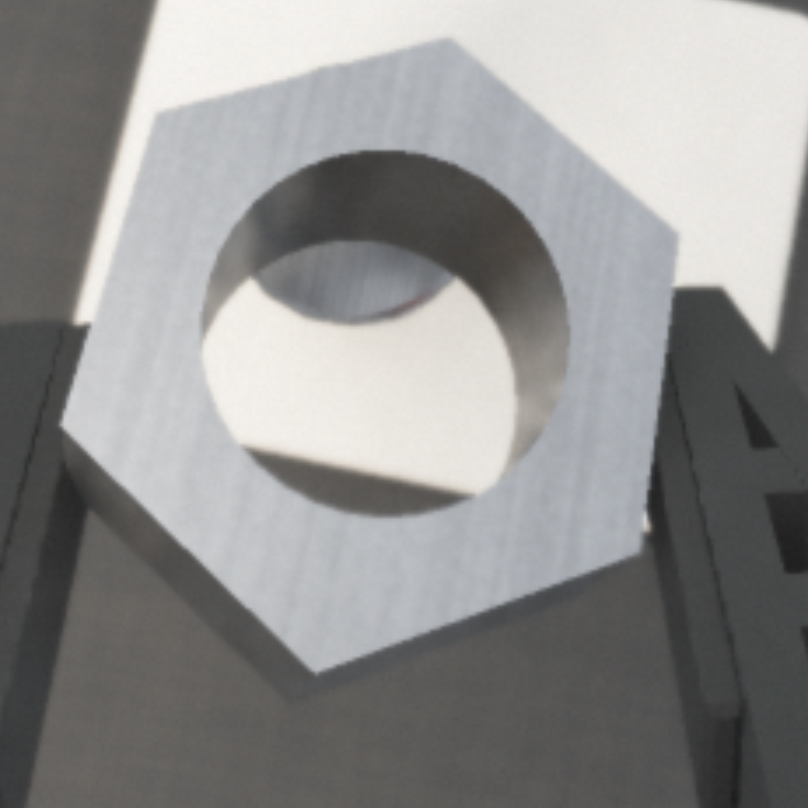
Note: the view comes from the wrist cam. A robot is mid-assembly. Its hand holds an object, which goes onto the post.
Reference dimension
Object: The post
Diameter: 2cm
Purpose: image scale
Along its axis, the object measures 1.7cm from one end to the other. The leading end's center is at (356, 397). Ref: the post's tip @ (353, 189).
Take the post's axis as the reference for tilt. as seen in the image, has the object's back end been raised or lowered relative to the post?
it's been raised.
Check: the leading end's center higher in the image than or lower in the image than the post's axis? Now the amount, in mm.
lower, 14.2 mm
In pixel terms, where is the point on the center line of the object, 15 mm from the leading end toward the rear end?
(384, 333)
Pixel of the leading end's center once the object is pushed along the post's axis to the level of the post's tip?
(362, 389)
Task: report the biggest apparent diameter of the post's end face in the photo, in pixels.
249 px
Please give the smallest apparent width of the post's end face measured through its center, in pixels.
242 px
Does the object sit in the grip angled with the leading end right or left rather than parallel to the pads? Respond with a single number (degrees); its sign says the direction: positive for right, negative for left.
-9
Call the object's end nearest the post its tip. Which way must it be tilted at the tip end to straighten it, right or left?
right
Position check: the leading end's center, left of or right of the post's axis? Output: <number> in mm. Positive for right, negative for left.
0.9
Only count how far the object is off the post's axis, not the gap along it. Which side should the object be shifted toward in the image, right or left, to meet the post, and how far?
Left, 0.9 mm
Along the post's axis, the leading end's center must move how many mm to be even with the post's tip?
Hard to tell from nearly end-on: roughly 6 to 21 mm. A side view would help.
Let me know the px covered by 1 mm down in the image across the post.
13.7
